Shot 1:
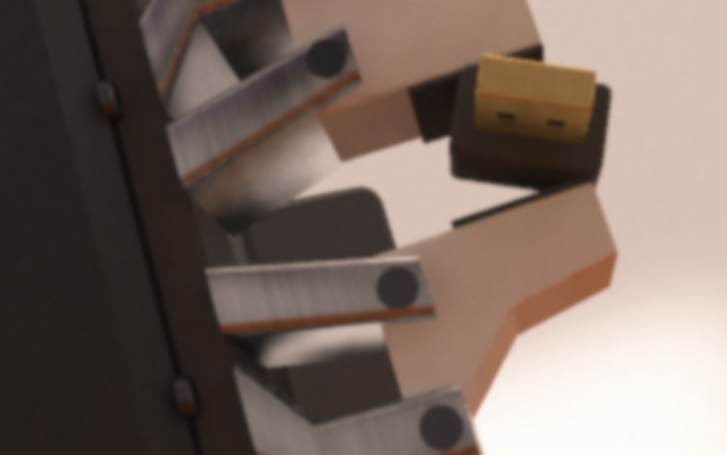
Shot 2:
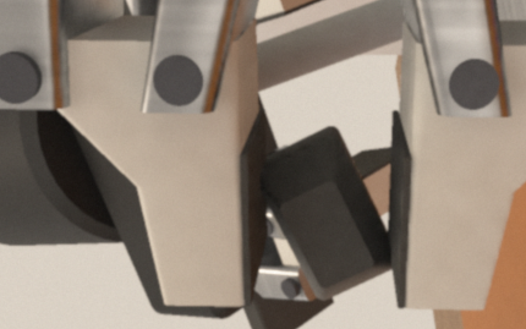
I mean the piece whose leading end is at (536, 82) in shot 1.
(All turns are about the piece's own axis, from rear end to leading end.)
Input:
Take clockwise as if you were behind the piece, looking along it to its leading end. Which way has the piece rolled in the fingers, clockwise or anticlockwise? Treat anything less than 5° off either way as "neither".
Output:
anticlockwise
